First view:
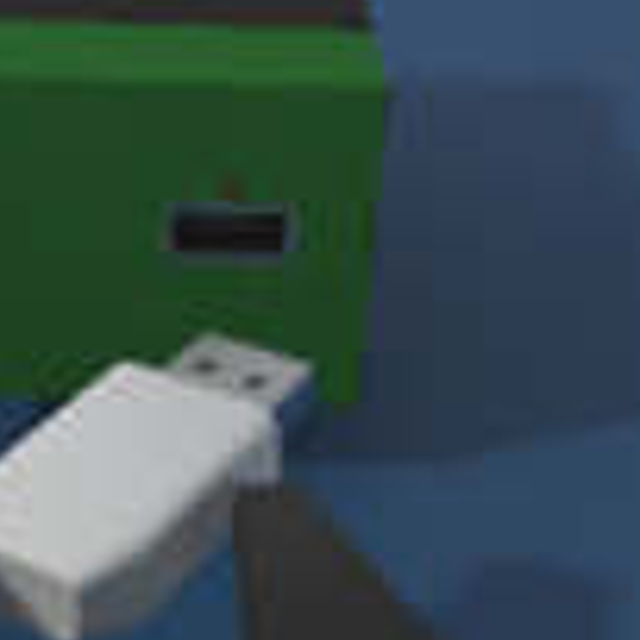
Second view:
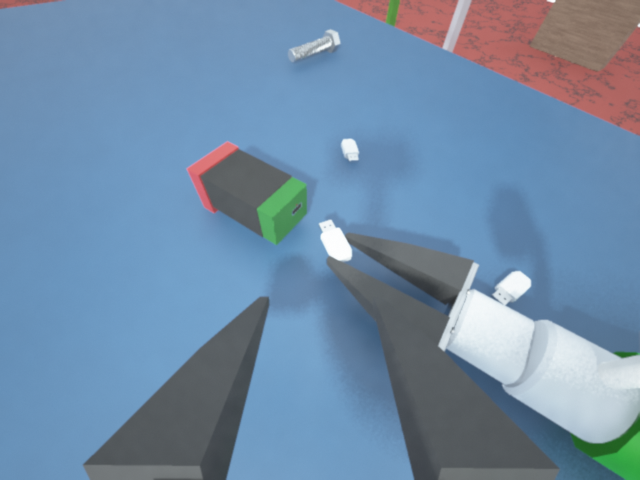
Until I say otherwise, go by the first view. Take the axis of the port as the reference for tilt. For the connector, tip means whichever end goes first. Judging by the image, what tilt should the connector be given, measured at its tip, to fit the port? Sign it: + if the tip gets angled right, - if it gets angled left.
-33°
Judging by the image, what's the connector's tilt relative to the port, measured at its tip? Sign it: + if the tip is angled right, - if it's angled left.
33°
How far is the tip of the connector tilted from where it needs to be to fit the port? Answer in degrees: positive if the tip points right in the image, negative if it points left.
+33°
